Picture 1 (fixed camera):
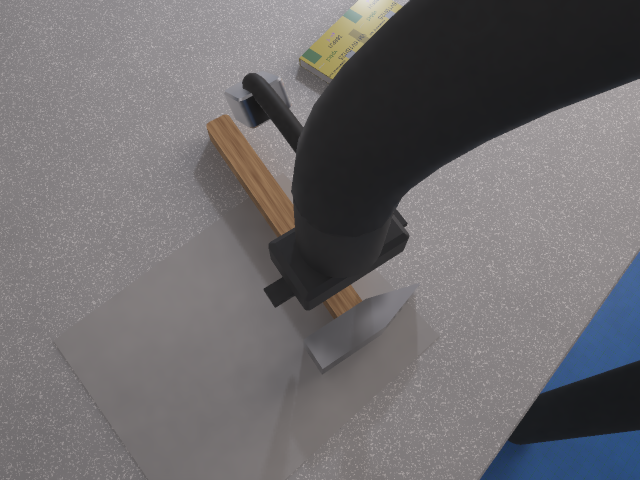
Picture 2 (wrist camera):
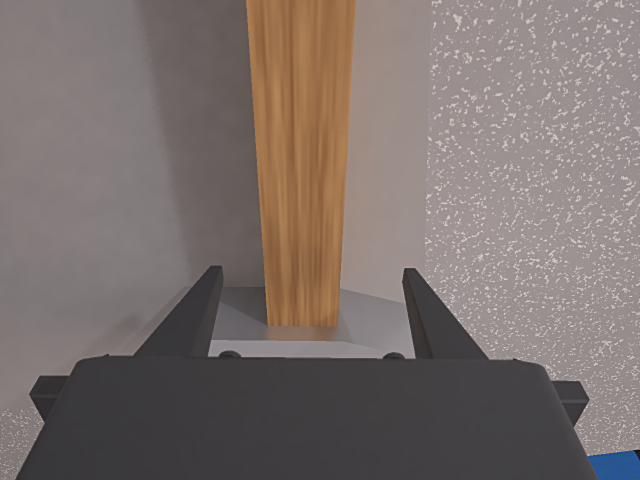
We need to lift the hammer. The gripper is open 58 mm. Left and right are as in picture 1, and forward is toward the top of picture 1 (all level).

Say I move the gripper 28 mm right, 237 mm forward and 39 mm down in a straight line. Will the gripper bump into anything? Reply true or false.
true
